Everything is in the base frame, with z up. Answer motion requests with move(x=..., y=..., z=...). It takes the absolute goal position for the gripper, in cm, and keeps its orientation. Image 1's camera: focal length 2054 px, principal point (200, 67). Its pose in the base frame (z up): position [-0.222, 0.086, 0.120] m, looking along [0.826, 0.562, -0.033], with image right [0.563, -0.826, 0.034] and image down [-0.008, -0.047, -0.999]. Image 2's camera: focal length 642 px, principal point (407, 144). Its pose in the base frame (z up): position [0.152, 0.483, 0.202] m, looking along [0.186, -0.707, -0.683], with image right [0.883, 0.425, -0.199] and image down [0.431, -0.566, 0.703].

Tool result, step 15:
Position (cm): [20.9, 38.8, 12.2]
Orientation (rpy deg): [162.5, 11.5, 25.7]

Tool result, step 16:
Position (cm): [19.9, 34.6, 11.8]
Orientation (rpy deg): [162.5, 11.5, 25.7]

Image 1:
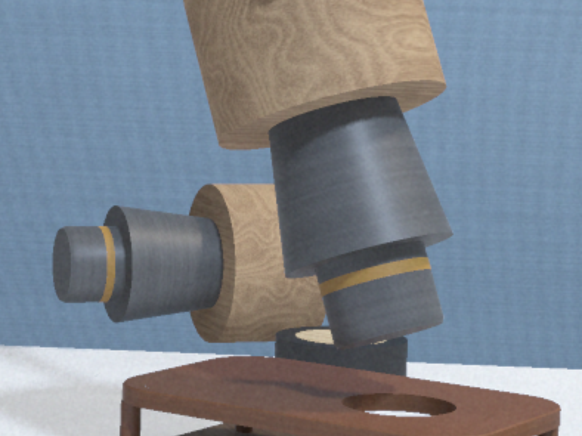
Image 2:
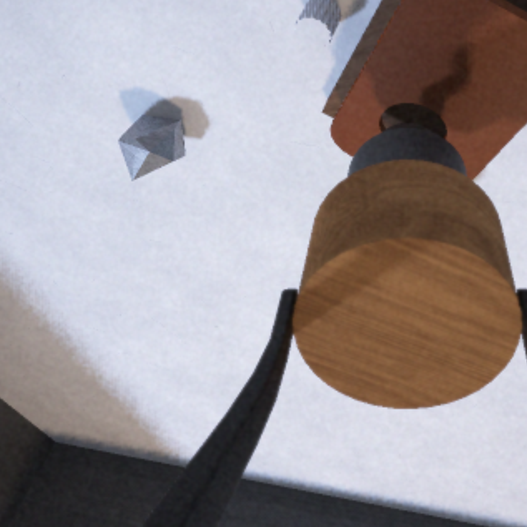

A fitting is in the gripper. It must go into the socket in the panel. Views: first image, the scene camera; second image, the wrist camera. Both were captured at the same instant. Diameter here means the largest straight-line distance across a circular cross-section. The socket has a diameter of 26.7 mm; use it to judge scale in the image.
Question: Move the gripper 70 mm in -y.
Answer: move(x=19.9, y=27.6, z=11.8)

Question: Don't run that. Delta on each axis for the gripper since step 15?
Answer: [-1.0, -4.2, -0.4]

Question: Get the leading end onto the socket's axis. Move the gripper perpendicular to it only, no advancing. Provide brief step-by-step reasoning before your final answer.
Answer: Now at [19.9, 34.6, 11.8]
Move by [0.0, -0.3, 0.0]
x: 19.9 + 0.0 = 19.9
y: 34.6 - 0.3 = 34.3
z: 11.8 + 0.0 = 11.8
Final answer: move(x=19.9, y=34.3, z=11.8)
